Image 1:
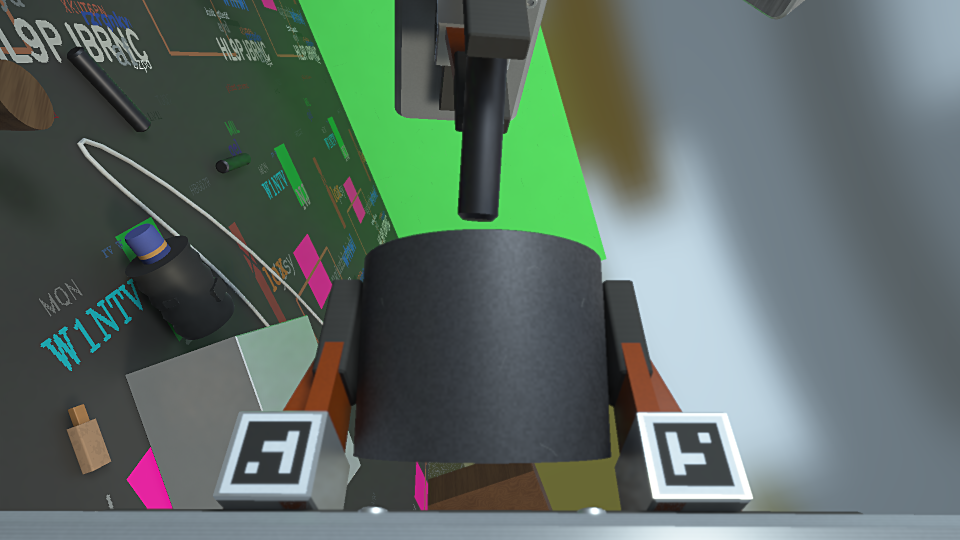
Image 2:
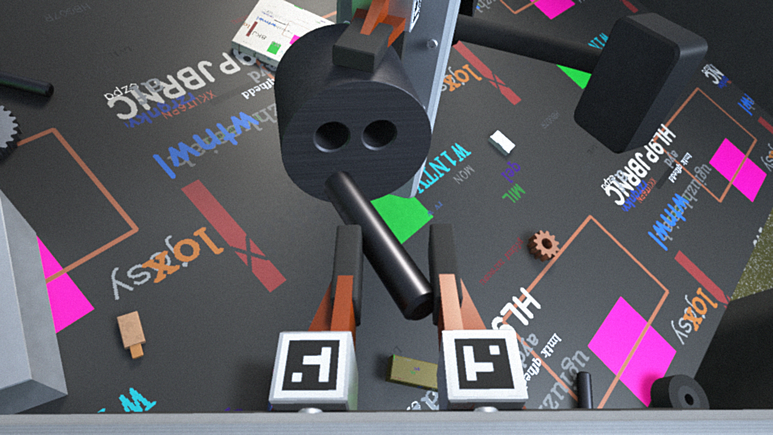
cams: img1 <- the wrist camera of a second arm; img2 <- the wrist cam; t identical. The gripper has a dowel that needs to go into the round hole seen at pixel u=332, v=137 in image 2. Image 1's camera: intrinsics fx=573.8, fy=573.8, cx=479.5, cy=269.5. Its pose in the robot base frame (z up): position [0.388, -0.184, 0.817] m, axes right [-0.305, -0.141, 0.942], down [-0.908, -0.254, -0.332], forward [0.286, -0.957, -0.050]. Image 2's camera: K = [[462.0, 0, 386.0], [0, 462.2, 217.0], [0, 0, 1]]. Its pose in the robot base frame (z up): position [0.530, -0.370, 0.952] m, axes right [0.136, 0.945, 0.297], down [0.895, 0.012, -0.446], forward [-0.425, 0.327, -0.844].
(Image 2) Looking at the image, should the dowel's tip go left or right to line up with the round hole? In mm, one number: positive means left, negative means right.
-2
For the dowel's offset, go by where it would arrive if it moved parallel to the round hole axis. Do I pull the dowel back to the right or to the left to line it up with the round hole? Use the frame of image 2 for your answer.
right
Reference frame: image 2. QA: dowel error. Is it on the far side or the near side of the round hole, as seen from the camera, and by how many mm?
Far side, 8 mm
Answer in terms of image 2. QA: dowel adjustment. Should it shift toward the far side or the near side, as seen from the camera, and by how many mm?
Near side, 8 mm
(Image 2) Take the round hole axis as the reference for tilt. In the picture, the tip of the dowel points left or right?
left
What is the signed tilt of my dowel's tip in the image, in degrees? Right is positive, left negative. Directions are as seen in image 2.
-15°
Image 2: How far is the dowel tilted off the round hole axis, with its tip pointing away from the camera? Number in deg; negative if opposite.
0
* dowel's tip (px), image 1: (477, 220)
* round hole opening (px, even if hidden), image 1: (506, 276)
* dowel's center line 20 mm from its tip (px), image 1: (481, 148)
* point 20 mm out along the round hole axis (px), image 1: (505, 206)
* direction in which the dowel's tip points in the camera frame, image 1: [-0.06, 1.00, -0.01]
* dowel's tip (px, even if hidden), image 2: (336, 182)
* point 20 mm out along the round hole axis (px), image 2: (340, 172)
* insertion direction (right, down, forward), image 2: [-0.22, -0.71, 0.67]
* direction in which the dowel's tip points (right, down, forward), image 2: [-0.46, -0.63, 0.63]
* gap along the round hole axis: 16 mm
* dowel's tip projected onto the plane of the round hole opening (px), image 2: (330, 154)
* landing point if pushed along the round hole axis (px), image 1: (477, 276)
